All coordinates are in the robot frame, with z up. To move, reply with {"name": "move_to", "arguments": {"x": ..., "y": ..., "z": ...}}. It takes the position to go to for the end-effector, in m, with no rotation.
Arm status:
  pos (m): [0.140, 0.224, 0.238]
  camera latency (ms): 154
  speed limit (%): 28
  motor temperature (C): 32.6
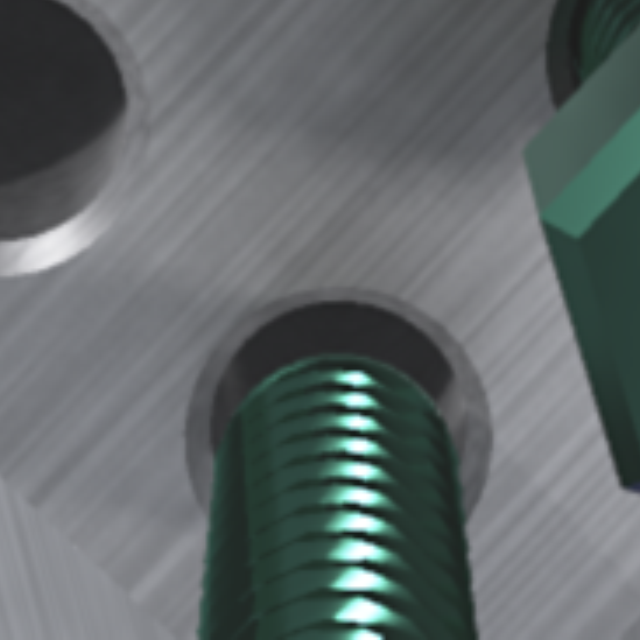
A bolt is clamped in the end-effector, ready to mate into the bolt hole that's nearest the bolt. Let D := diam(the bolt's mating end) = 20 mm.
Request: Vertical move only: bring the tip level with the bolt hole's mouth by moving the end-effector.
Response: {"name": "move_to", "arguments": {"x": 0.140, "y": 0.224, "z": 0.233}}

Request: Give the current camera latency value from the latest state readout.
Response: 154 ms
